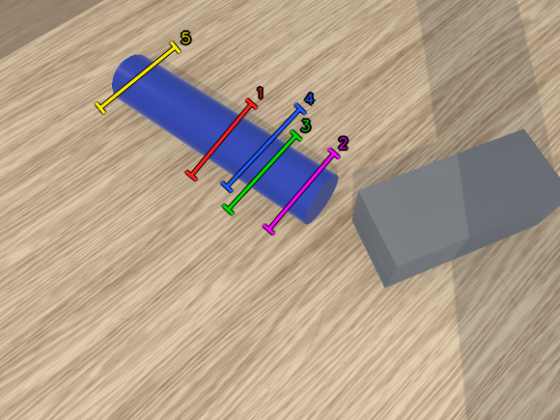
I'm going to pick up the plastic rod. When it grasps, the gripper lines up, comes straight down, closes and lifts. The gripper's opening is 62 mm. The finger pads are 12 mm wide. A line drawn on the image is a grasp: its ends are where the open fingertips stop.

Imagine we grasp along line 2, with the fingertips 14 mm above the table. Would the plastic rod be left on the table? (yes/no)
no
